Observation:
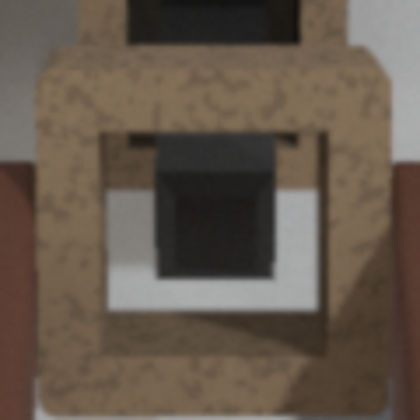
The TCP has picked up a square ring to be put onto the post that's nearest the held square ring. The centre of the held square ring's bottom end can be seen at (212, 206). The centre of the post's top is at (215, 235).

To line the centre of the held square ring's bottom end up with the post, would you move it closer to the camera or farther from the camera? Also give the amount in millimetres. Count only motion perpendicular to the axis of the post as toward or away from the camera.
5 mm farther
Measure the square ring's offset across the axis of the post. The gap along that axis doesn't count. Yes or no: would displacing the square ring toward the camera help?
No
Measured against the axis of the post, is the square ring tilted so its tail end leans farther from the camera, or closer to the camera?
Closer
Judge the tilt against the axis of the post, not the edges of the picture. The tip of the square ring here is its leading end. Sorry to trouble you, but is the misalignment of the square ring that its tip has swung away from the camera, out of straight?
Yes
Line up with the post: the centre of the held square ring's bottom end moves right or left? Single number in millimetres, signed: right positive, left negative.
0
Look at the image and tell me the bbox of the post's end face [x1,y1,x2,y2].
[174, 197, 257, 272]
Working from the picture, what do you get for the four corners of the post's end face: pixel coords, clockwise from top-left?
(174, 197), (257, 198), (256, 272), (174, 272)
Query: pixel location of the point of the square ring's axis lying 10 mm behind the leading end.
(213, 234)
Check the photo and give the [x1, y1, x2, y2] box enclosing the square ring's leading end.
[48, 45, 375, 365]
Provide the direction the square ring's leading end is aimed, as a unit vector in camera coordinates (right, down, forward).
[-0.01, -0.16, 0.99]
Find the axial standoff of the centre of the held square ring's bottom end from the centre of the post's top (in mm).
6
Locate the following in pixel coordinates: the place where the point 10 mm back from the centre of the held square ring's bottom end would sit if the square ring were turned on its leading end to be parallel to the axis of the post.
(213, 278)
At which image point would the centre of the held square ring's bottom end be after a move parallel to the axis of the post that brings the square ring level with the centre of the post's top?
(211, 164)
